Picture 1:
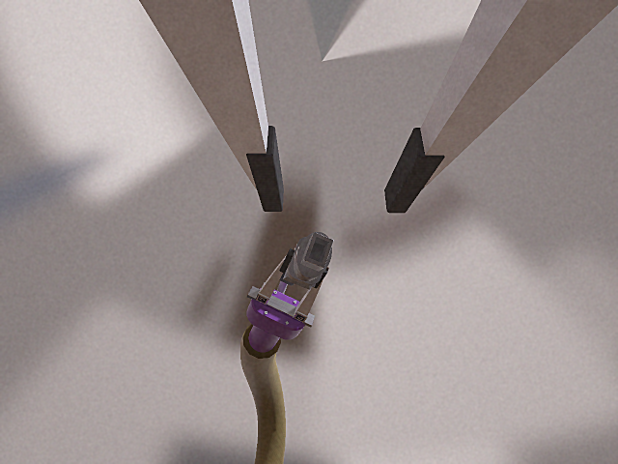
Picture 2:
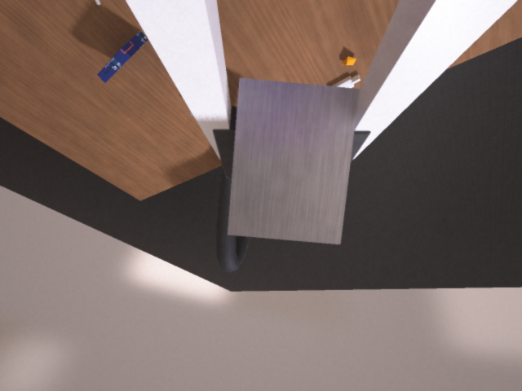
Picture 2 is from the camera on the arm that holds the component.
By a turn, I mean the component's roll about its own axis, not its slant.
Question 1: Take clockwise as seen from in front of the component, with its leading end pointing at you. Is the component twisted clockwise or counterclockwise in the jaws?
counterclockwise
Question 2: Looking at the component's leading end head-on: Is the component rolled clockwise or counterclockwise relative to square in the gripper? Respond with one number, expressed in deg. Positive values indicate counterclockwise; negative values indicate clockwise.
4
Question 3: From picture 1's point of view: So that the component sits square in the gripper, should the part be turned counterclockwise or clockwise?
clockwise
